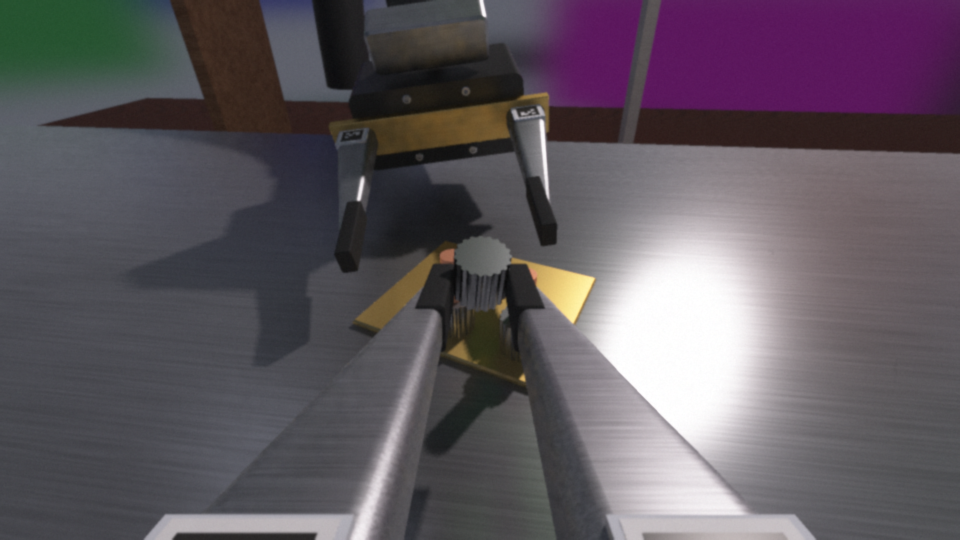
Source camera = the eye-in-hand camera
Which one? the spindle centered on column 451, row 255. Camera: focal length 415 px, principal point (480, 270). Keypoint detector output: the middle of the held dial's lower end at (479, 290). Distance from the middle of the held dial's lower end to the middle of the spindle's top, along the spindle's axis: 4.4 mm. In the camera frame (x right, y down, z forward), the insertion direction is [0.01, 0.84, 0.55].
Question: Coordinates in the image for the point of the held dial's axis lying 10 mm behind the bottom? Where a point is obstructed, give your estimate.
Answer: (481, 267)
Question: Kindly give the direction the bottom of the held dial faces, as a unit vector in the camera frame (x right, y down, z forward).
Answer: [-0.06, 0.69, 0.72]
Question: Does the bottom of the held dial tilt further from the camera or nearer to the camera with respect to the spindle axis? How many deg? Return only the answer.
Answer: further, 13°
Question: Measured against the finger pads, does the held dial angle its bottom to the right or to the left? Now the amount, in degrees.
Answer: left, 4°
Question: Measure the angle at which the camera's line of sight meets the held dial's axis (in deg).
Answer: 41°
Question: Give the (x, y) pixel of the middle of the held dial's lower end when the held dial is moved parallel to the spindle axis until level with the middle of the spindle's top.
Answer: (479, 302)
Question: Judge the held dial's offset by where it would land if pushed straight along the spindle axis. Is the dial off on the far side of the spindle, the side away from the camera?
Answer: No
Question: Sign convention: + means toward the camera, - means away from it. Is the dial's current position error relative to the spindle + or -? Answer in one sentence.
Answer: The error is +.
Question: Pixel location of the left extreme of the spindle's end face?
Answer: (439, 255)
